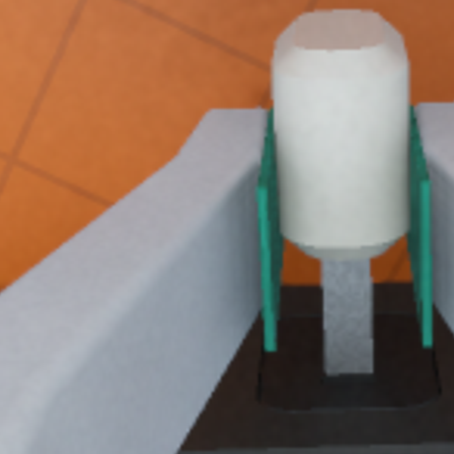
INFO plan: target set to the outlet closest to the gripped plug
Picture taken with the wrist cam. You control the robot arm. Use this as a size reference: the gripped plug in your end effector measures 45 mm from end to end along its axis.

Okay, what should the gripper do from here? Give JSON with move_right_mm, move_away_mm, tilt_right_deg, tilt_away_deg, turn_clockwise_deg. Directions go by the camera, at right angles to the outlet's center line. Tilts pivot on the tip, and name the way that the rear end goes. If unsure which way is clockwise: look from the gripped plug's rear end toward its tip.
{"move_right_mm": -0.2, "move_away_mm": 0.3, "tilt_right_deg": 0, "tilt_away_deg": 0, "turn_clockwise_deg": 0}
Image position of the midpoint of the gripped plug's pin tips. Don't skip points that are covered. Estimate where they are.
[348, 352]
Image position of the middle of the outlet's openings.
[347, 358]
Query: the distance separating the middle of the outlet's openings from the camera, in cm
18.3 cm
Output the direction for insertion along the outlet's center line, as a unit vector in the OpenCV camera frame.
[0.03, 0.95, 0.32]
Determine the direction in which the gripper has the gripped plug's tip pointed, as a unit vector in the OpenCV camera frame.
[0.03, 0.95, 0.32]
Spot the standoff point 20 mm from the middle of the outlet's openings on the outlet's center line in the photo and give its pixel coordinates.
[343, 223]
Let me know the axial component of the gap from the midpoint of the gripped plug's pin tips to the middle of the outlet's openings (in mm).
1 mm
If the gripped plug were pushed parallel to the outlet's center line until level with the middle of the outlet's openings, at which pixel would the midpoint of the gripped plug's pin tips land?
[349, 359]
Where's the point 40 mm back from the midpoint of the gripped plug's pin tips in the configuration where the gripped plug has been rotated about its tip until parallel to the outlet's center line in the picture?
[340, 70]
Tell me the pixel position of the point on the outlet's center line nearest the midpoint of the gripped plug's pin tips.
[347, 351]
